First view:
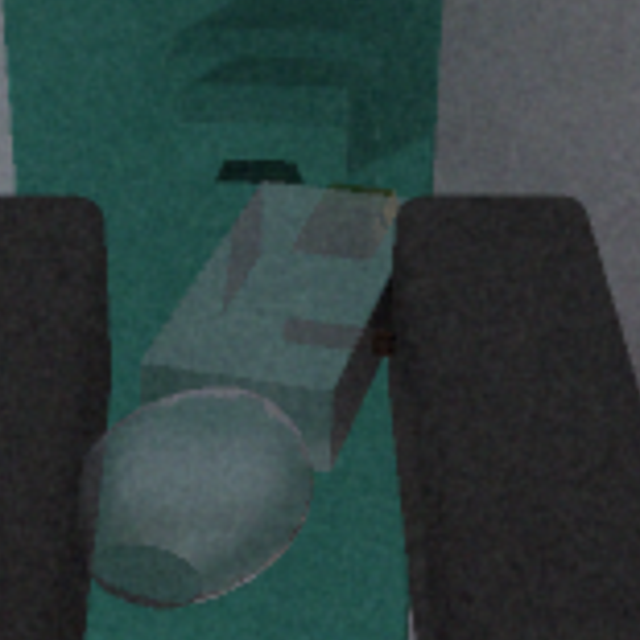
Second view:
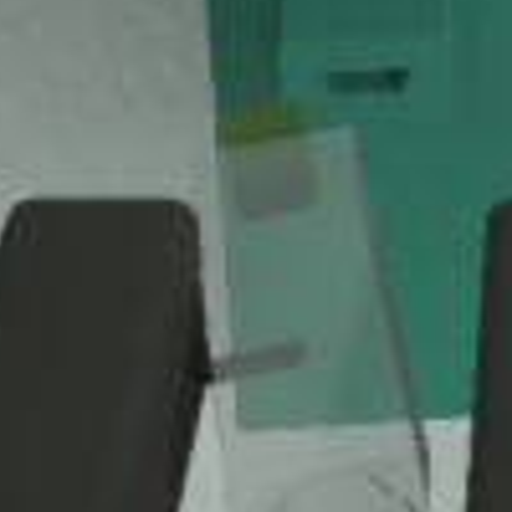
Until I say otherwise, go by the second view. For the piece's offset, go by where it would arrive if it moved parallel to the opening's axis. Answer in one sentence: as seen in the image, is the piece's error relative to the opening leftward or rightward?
Its error is leftward.
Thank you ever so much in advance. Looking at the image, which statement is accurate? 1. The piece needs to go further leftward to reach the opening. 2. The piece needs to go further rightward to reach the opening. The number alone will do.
2
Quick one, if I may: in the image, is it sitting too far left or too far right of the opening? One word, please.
left
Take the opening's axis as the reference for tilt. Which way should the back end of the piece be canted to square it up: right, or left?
It should be canted left.
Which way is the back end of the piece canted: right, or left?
It's canted right.
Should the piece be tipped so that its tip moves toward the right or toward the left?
Its tip should move toward the right.
